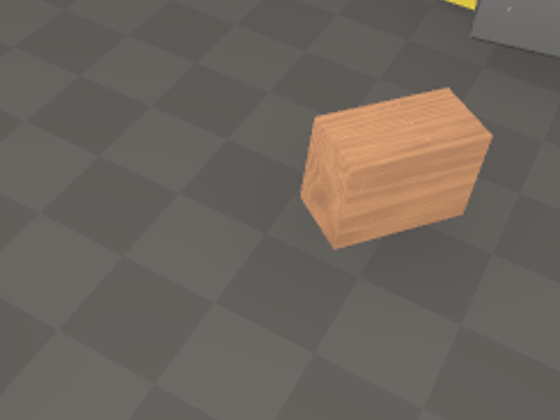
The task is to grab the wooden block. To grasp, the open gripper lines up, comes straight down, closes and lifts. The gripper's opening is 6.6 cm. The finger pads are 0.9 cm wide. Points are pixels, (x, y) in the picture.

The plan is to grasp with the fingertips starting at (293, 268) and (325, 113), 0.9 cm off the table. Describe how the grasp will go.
A finger catches its edge, and pushes it aside.
